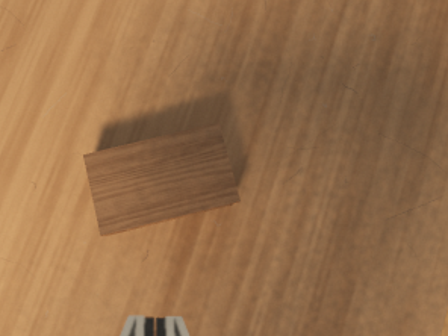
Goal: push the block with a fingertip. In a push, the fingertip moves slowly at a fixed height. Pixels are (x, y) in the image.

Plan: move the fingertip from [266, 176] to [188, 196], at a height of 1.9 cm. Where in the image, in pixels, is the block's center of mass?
[160, 181]

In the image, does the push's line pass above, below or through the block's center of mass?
Below it

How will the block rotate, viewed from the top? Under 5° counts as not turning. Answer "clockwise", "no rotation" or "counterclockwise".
clockwise
